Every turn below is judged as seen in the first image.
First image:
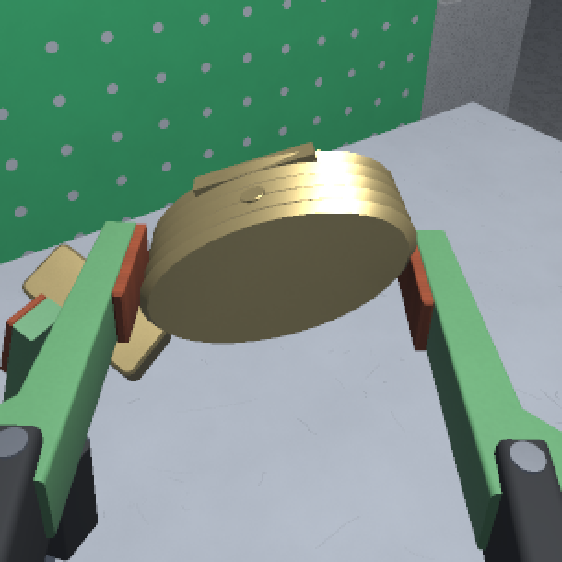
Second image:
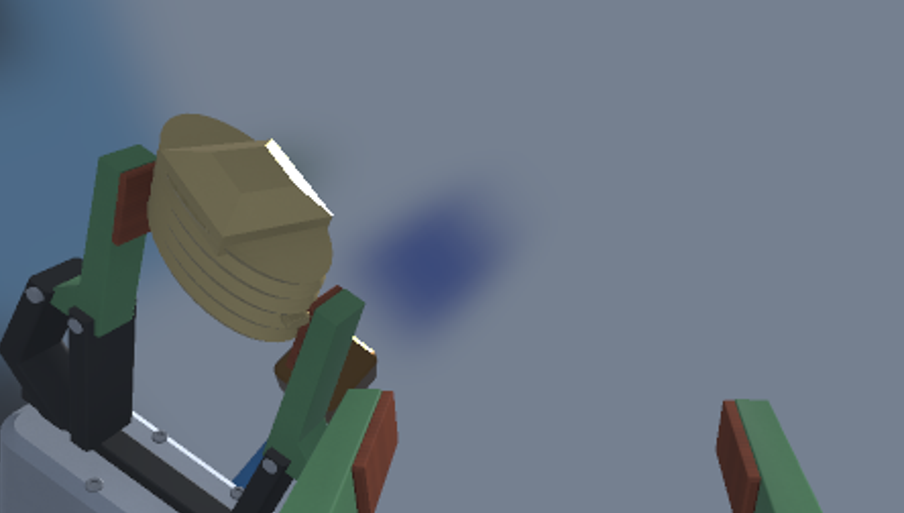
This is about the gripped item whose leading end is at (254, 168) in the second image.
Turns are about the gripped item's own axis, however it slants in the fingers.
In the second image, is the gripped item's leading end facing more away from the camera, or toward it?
Toward

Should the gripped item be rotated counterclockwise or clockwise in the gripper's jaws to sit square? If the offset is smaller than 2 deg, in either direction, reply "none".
Clockwise
